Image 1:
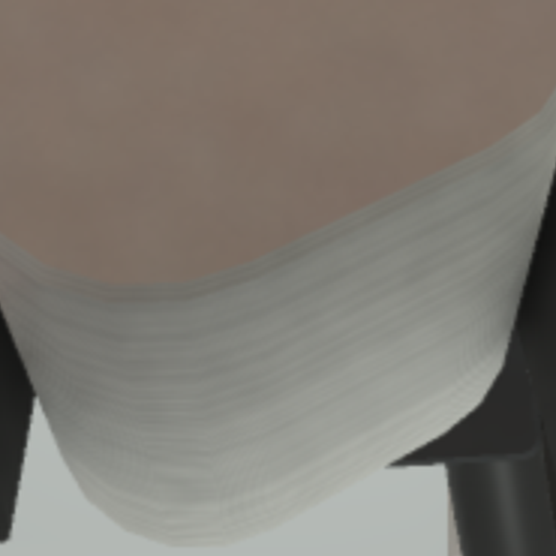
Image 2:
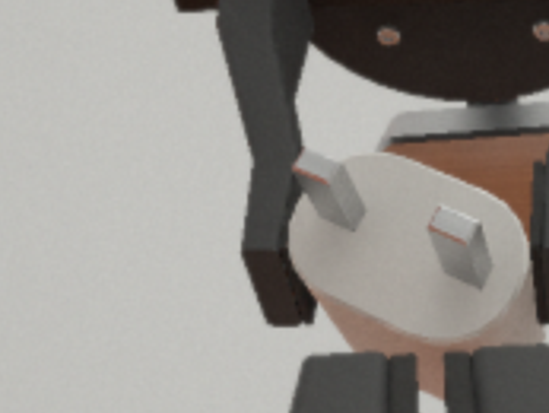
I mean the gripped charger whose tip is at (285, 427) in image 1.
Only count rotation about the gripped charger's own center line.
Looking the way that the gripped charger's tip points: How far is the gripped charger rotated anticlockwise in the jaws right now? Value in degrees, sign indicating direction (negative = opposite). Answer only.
25
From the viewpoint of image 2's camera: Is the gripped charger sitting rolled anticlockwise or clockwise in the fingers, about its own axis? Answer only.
Clockwise
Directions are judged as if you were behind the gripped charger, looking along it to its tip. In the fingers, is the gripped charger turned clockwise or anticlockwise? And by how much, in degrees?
25 deg anticlockwise
